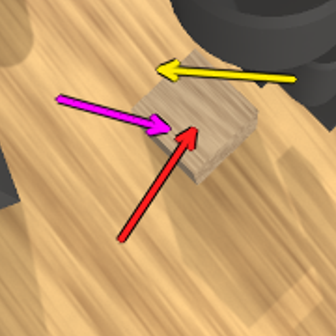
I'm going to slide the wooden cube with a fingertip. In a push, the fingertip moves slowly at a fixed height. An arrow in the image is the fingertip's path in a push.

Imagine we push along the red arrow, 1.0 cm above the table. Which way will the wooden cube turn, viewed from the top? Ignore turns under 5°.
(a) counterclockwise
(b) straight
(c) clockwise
b
